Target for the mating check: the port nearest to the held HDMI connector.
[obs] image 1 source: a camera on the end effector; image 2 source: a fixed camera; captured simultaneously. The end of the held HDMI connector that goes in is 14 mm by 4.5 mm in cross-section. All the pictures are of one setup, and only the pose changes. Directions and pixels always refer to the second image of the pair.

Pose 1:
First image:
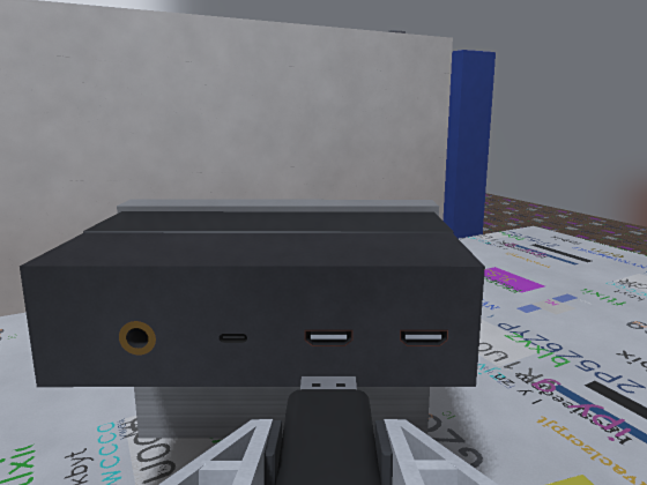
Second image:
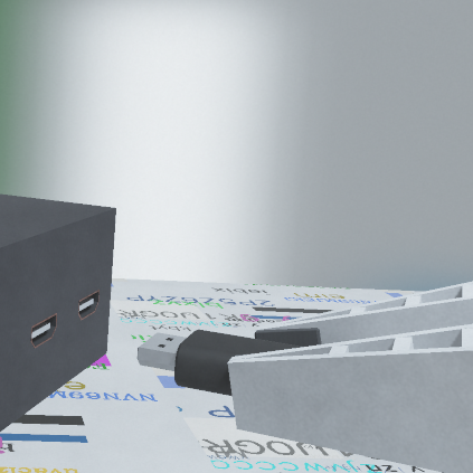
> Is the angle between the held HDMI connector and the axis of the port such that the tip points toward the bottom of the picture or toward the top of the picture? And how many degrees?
0 degrees
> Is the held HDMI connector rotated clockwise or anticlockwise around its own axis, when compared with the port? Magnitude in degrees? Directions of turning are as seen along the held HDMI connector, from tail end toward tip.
0 degrees
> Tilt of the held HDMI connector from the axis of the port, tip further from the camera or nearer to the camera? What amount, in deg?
0 degrees
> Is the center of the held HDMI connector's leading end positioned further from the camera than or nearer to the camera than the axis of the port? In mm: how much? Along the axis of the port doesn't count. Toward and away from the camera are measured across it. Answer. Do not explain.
0.0 mm
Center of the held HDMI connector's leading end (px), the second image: (146, 349)

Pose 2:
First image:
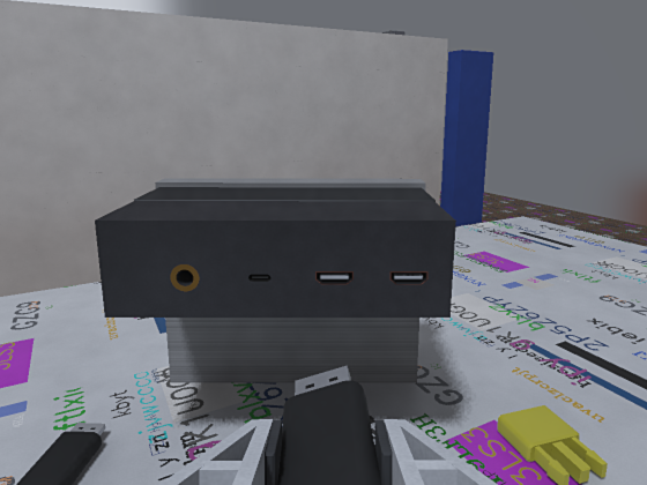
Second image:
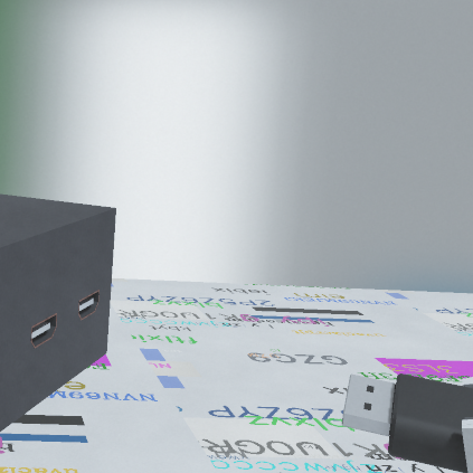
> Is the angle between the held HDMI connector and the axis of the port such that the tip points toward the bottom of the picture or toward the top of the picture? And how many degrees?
Up, 2 degrees
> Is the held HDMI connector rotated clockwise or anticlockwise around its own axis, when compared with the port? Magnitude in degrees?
Anticlockwise, 17 degrees
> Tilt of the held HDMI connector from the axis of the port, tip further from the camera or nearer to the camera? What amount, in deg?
Nearer, 3 degrees
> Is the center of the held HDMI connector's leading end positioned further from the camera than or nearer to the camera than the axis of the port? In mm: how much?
Nearer, 2.6 mm
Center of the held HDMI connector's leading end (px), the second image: (345, 402)
